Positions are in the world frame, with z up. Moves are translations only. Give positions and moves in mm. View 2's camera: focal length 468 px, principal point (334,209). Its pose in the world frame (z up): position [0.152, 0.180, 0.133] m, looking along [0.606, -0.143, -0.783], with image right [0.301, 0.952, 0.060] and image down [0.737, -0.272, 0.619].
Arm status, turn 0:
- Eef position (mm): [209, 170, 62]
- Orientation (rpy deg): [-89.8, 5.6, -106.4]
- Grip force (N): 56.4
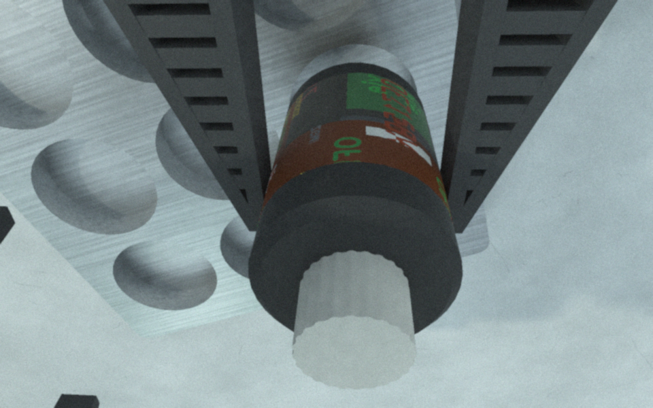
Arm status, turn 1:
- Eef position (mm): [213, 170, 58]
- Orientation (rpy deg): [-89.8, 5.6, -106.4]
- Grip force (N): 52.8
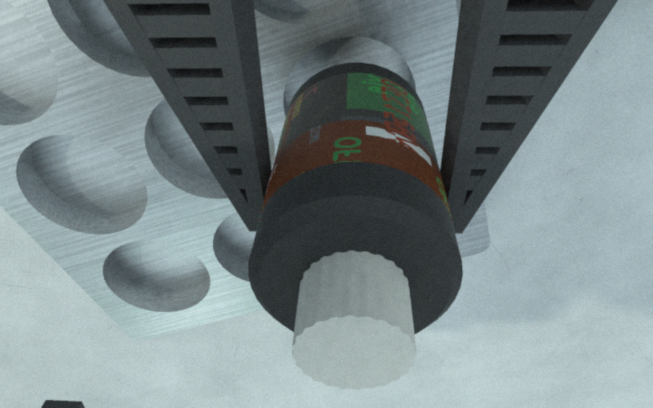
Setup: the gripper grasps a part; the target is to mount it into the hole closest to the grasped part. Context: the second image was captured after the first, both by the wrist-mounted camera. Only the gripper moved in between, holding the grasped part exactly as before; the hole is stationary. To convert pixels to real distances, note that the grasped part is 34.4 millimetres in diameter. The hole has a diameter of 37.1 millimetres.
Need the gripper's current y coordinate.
170

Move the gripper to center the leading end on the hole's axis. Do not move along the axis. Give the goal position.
[215, 170, 58]

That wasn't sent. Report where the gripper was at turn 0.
[209, 170, 62]
